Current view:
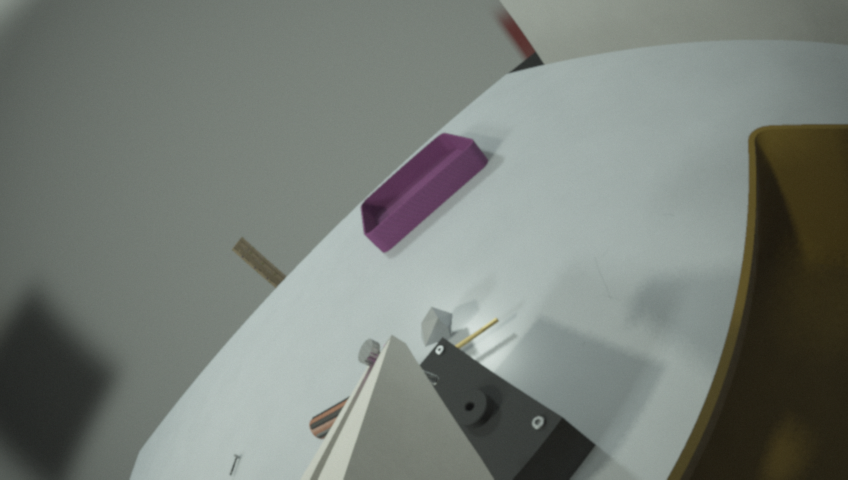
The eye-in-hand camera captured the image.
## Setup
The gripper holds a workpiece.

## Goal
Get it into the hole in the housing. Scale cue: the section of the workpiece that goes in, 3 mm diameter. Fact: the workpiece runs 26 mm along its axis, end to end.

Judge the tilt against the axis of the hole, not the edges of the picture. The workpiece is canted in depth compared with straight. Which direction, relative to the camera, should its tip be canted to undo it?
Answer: Away from the camera
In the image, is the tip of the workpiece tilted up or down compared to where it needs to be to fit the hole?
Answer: up
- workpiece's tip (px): [435, 380]
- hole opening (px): [469, 406]
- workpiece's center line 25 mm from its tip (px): [366, 351]
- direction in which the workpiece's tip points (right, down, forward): [0.75, 0.52, 0.41]
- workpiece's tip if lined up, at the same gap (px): [433, 382]
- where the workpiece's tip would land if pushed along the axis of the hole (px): [471, 404]
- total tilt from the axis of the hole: 11°
